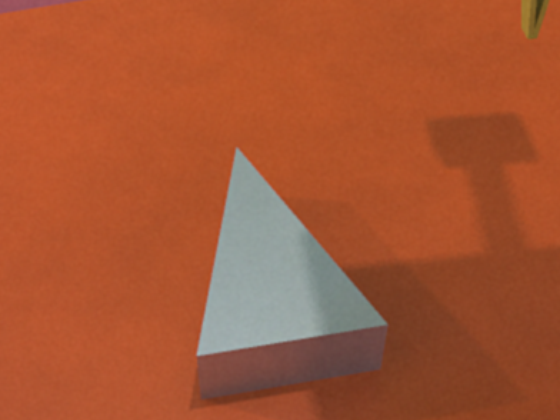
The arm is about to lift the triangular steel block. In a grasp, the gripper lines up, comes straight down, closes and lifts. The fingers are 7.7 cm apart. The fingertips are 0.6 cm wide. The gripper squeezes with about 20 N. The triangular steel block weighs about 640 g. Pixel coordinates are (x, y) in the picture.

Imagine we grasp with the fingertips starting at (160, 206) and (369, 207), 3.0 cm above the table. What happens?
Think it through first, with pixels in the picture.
Way in: clear.
Between the pads: nothing. They close 0.5 cm short of it.
Answer: The fingers miss it, and close on air.
